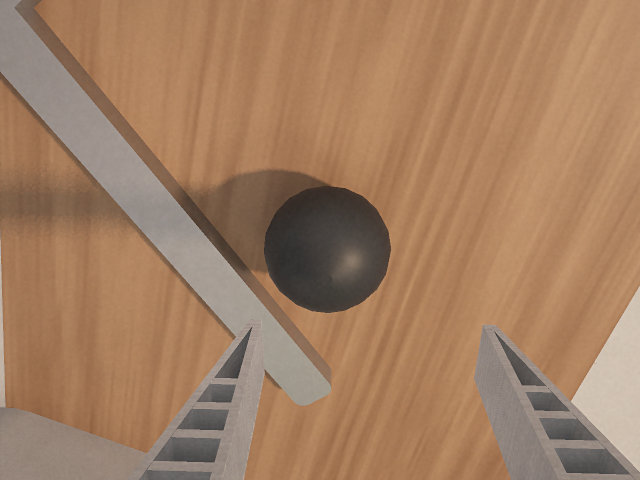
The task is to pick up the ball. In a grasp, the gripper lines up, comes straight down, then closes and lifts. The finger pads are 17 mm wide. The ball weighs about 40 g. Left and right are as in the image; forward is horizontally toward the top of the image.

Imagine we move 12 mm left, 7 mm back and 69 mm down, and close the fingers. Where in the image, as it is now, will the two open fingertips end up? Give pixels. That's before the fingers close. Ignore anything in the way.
[257, 253] and [398, 255]

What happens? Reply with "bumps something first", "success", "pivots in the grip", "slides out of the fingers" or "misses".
success

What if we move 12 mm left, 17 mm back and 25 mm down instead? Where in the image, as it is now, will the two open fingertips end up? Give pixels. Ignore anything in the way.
[237, 340] and [411, 344]

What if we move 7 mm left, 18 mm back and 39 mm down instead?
[261, 320] and [421, 323]
